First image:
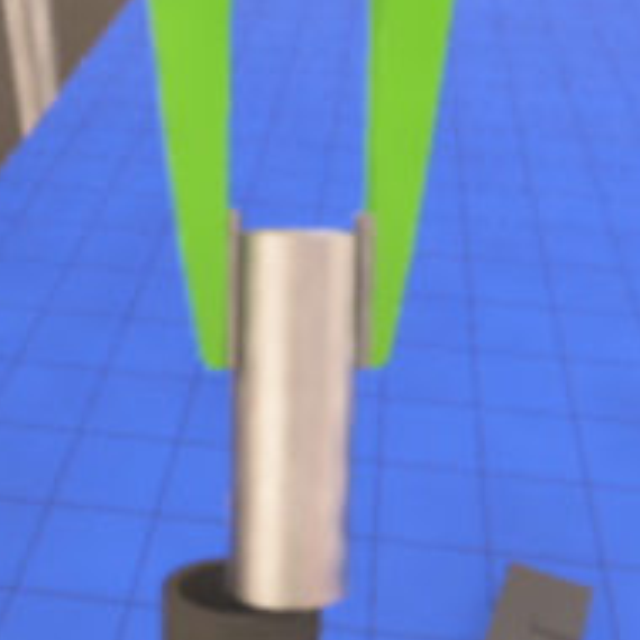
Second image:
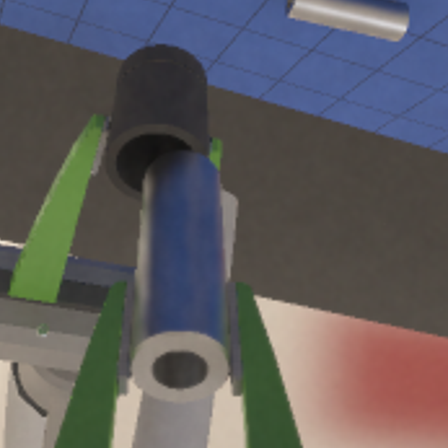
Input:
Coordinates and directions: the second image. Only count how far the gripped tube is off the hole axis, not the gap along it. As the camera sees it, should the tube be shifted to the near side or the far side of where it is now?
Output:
the near side
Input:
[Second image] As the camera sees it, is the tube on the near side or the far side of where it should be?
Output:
the far side
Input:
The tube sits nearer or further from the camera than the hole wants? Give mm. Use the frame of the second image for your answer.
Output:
Further, 4.0 mm.
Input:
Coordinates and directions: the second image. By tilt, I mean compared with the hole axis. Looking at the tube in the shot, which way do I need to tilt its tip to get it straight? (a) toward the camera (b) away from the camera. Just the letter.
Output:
a
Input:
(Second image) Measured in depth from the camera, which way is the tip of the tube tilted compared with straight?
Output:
Away from the camera
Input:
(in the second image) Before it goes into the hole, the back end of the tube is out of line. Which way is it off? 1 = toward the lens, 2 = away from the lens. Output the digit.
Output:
1
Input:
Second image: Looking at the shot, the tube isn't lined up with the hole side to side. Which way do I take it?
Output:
Left
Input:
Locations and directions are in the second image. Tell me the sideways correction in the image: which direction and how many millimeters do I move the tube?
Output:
Left, 6.5 mm
